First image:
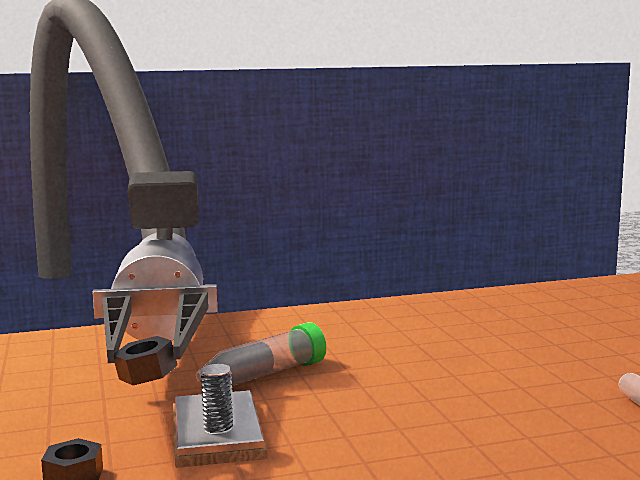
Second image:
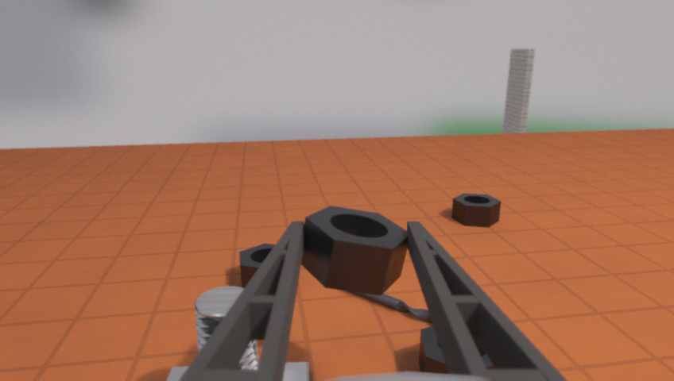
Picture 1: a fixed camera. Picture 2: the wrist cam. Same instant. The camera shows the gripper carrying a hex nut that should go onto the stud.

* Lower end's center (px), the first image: x=148, y=372
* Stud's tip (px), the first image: x=216, y=368
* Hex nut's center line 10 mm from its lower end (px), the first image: x=144, y=357
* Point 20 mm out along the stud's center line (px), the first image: x=214, y=339
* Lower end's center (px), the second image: x=349, y=269
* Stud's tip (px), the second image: x=224, y=299
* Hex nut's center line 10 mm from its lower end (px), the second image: x=355, y=243
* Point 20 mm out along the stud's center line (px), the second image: x=220, y=243
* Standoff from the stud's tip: 4.7 mm
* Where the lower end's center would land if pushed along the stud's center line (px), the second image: x=349, y=281
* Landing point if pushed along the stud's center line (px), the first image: x=148, y=379
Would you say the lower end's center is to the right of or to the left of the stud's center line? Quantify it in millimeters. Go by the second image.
42.8 mm right
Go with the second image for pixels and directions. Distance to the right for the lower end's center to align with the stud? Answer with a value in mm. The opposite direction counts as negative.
-42.8
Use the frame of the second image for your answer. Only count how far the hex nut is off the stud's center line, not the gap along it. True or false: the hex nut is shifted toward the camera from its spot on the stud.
False
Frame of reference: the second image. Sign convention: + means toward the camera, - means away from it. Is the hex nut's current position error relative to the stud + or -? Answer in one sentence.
The error is -.
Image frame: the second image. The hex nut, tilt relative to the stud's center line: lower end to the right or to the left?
Left
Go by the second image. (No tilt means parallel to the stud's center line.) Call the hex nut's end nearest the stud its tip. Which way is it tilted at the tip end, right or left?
left
